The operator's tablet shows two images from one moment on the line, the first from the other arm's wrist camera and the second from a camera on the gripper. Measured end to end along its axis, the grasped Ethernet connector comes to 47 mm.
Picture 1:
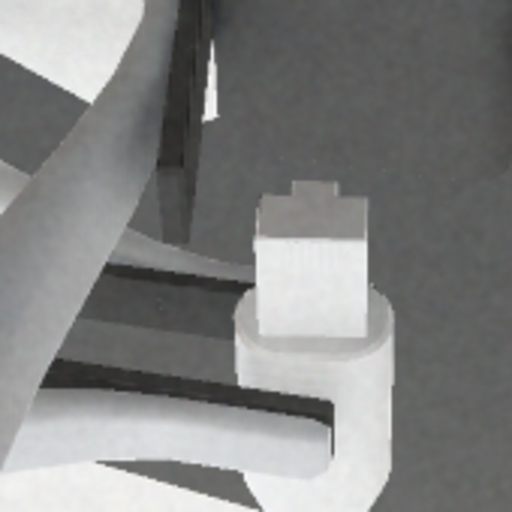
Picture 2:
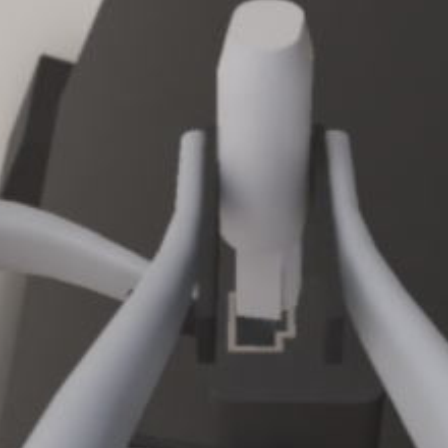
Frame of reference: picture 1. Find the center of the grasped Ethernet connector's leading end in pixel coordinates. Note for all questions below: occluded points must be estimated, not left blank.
(312, 216)

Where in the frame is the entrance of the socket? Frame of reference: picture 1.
(402, 121)

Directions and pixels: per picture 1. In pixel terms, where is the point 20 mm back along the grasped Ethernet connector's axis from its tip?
(314, 344)

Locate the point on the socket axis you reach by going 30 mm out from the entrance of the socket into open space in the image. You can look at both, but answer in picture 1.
(396, 329)

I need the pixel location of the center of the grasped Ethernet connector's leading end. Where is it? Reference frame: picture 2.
(263, 292)

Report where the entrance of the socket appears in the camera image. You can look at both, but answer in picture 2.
(255, 321)

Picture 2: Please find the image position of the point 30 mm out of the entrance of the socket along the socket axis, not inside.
(255, 182)

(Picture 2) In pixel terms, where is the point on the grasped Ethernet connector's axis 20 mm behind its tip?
(264, 190)

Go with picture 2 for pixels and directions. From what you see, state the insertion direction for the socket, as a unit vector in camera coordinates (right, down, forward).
[0.02, 0.81, 0.59]

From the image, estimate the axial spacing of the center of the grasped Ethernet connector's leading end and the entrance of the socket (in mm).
15.9

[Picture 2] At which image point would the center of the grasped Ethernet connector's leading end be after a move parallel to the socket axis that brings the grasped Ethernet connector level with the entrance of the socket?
(263, 362)

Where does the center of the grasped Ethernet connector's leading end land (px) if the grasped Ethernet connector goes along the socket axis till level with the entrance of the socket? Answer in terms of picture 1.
(310, 101)

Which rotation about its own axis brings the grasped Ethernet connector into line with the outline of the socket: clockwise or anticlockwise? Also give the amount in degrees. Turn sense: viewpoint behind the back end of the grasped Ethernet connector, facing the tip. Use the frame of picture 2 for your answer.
9° anticlockwise

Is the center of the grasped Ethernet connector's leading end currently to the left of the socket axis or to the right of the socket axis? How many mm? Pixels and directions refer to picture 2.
1.4 mm right

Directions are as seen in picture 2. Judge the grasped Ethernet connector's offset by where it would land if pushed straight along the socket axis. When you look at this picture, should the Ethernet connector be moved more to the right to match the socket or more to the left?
left

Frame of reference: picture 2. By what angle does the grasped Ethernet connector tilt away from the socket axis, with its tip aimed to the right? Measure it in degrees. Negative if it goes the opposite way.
0

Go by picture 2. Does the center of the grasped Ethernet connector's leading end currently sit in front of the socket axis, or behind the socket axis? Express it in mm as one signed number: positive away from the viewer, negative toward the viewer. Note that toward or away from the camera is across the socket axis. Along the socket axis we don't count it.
-9.4
